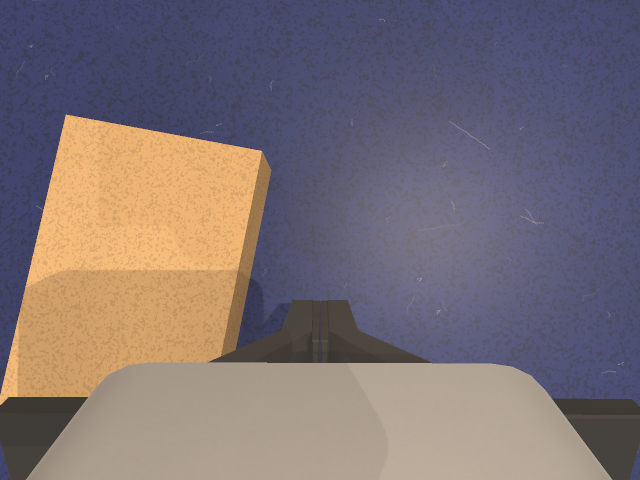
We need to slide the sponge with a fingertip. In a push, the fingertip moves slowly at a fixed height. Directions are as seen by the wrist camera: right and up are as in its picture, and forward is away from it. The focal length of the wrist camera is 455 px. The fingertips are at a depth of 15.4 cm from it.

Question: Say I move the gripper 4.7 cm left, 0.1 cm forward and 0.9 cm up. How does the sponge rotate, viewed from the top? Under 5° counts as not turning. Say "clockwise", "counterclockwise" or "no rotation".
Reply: no rotation

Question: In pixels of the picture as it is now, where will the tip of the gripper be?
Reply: (181, 290)

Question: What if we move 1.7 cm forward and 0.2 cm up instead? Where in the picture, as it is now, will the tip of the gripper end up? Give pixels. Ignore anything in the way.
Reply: (320, 302)

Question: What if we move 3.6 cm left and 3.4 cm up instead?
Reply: (214, 214)
